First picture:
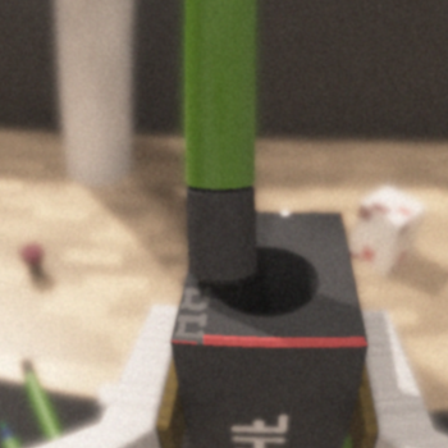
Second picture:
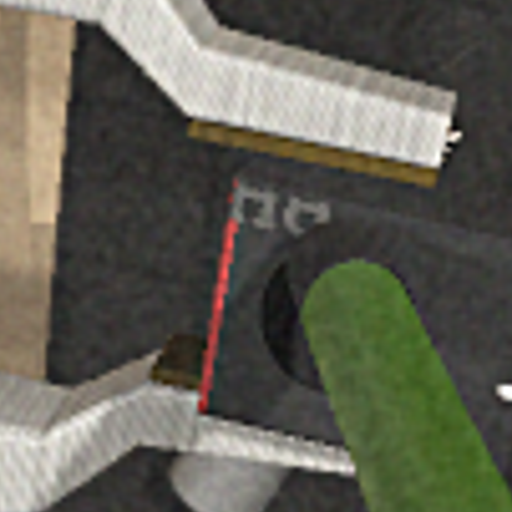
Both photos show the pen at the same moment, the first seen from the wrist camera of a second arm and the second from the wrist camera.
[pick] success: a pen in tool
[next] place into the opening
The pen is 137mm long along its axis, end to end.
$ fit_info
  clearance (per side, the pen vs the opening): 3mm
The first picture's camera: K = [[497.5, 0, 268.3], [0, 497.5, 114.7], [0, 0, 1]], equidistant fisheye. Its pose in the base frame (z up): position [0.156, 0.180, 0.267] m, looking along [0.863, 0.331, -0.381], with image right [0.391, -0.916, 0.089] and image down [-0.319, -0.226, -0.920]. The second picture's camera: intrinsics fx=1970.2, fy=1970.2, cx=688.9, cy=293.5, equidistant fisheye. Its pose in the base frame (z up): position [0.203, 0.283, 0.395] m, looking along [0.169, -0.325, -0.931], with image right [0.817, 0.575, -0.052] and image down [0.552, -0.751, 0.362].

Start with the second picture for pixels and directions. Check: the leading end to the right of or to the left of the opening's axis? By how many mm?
0.4 mm right

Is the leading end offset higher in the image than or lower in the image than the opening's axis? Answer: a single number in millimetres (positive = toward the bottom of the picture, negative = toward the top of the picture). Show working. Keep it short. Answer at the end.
Leading end at (334, 264), opening at (337, 320)
Gap along the axis ≈ 1.5 mm
Pushed straight in, it lands at (337, 260)
Its miss has a component of 61.0 px toward the top of the picture
Scale that way ≈ 9.73 px/mm
Offset = 61.0 / 9.73 = 6.3 mm
Answer: -6.3

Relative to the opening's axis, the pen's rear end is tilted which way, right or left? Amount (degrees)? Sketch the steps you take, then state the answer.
Leading end at (334, 264)
50 mm back along its center line: (429, 482)
If it were straight, that would be at (197, 452)
The difference has a component of 221.0 px right
At about 13.11 px/mm, that's 221.0 / 13.11 = 16.9 mm
Its rear end leans asin(16.9 / 50) = 20° that way, so its leading end points left
Answer: 20 degrees right

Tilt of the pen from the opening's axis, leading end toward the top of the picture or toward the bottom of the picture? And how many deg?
4 degrees up

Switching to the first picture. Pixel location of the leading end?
(222, 274)

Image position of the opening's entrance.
(265, 278)

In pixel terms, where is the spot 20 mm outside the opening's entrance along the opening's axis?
(266, 158)

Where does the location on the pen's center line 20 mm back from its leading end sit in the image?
(220, 136)

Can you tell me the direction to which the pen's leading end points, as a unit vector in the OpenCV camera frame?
[0.00, 1.00, 0.04]

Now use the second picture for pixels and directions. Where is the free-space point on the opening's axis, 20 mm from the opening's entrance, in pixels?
(292, 389)

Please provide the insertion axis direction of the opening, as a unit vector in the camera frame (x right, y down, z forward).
[0.04, -0.29, 0.96]

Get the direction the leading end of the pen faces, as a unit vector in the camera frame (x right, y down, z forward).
[-0.30, -0.34, 0.89]

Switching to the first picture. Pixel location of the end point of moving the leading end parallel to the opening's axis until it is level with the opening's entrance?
(222, 282)
